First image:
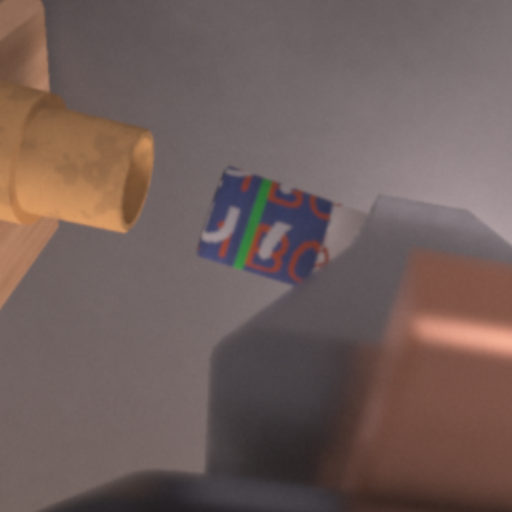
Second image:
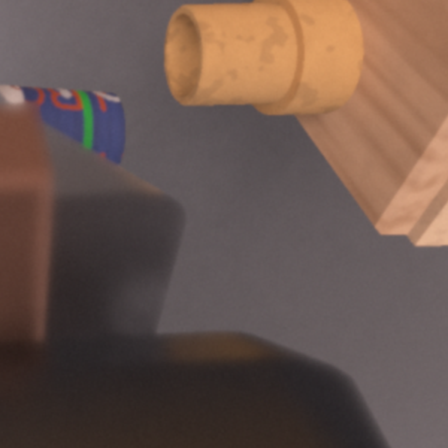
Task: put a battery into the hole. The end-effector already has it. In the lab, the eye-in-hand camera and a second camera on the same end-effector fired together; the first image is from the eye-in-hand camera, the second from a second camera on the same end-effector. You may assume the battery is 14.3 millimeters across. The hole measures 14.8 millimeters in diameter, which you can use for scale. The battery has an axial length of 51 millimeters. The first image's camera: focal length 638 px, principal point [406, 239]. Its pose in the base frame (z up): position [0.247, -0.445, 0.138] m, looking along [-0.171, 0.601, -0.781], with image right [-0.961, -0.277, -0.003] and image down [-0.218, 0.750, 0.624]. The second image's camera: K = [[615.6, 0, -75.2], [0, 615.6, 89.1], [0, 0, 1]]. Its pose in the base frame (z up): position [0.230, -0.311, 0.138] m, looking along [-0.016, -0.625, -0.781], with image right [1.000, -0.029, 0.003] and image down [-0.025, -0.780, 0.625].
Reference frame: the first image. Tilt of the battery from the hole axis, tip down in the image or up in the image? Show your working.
Tip at [211, 210]
10 mm back along its center line: [276, 231]
If it were straight, that would be at [278, 225]
The difference has a component of 6.7 px down in the image
At about 6.6 px/mm, that's 6.7 / 6.6 = 1.0 mm
Its rear end leans asin(1.0 / 10) = 6° that way, so its tip points up in the image
Final answer: Up

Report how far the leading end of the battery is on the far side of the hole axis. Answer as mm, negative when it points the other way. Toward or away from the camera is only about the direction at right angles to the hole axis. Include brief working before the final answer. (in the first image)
The first image: tip at [211, 210], hole at [138, 181]
The second image: tip at [110, 134], hole at [181, 55]
Let g be the gap along the axis, d the offset away from the first image's camera, and s the offset downward in the first image
s ≈ 1.9 mm
In the first image it looks 10.6 mm out along the axis: 0.97 g + 0.23 d = 10.6
In the second image it looks 13.1 mm across the axis (down is positive): -0.96 d - 0.27 s = 13.1
Solving: g = 14.3 mm, d = -14.2 mm
Final answer: -14.2

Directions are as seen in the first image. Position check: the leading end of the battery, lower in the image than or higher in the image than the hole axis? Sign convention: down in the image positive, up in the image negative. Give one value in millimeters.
+1.9

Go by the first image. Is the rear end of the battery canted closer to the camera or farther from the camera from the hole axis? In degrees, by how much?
4 degrees farther
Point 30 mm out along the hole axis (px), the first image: [315, 221]
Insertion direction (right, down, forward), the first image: [-0.96, -0.22, -0.17]
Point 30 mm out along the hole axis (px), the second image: [12, 59]
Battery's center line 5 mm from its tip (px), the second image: [81, 132]
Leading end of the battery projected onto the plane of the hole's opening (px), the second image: [195, 132]
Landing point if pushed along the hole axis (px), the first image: [110, 187]
